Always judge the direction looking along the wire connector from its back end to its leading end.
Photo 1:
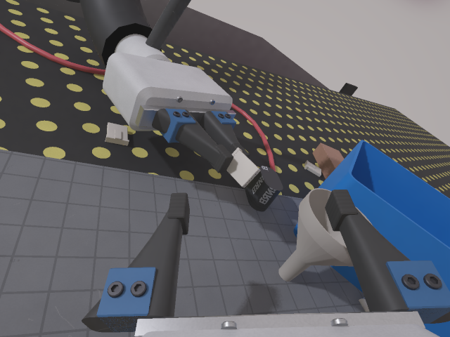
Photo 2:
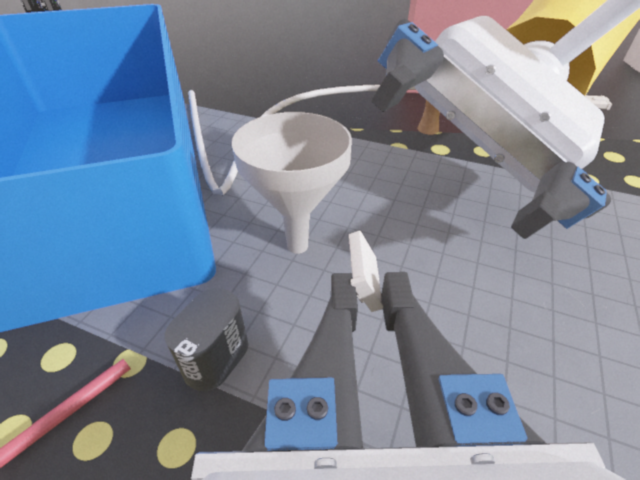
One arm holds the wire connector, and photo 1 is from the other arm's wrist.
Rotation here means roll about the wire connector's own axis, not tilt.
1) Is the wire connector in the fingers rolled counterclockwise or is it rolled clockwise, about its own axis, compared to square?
Counterclockwise
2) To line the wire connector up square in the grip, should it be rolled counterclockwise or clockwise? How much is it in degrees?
25.9 degrees clockwise
